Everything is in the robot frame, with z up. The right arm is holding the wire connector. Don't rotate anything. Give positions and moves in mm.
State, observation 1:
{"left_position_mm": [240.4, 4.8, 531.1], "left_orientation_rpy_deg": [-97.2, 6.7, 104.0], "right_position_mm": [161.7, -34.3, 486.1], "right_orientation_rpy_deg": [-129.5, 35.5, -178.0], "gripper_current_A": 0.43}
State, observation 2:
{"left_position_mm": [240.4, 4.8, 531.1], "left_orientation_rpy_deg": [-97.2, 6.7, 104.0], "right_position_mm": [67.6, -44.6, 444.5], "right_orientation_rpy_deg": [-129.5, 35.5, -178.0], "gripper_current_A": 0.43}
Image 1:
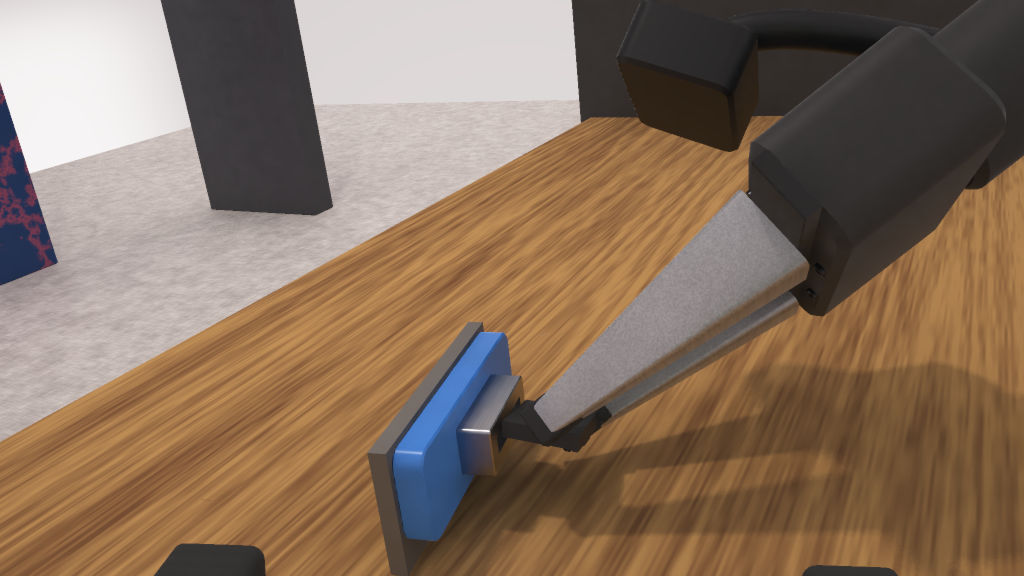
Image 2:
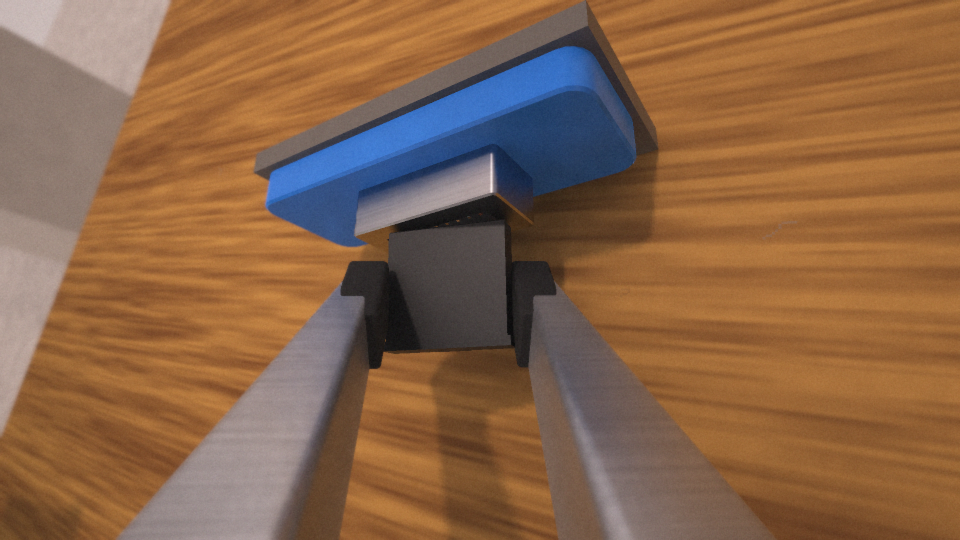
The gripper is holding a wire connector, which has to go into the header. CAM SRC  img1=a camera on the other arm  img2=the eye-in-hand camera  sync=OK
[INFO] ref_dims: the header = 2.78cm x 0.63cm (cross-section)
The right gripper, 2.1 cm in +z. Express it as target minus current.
[0.0, 0.0, 21.0]
